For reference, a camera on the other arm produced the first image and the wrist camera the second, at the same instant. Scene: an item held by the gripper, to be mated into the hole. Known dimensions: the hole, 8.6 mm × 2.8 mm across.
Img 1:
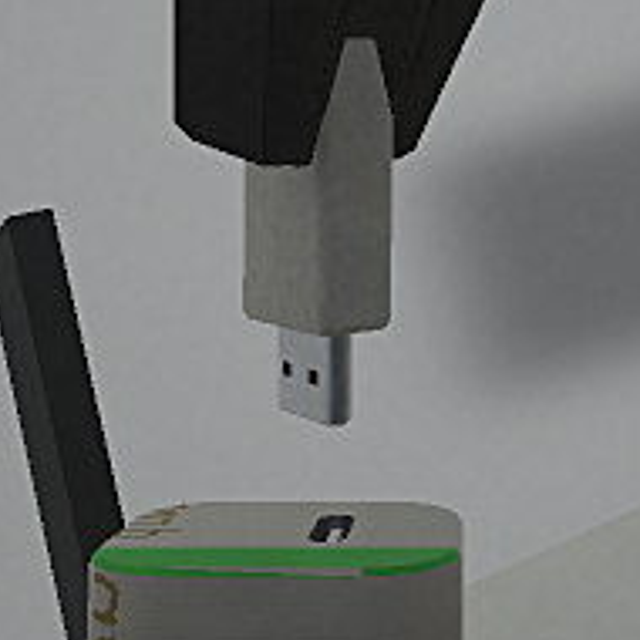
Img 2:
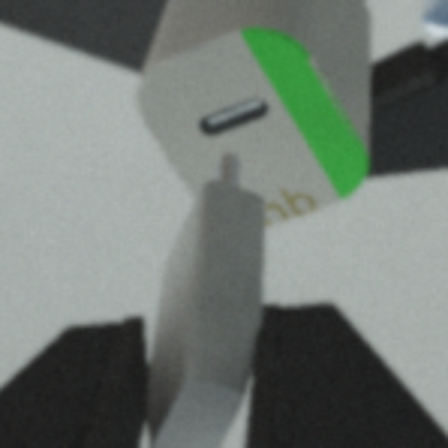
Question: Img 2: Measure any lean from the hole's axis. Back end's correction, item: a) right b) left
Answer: b
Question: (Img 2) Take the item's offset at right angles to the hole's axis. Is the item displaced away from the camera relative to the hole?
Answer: Yes
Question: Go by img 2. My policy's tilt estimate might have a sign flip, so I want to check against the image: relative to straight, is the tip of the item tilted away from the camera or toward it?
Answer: The tip is tilted away from the camera.
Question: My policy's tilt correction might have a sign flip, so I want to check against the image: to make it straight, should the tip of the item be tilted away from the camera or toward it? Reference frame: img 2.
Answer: The tip should be tilted toward the camera.
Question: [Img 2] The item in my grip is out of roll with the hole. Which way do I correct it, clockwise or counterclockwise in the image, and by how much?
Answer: Clockwise, by 40°.
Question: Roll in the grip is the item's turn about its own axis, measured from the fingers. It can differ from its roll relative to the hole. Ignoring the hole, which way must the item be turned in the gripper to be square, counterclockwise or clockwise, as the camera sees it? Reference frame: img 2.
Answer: It must be turned counterclockwise in the gripper.
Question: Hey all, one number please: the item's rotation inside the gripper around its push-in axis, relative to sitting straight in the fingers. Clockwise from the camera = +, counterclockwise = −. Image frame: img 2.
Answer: 28°
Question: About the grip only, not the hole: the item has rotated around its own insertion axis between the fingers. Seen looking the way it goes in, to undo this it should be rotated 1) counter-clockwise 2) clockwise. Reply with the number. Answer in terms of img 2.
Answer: 1
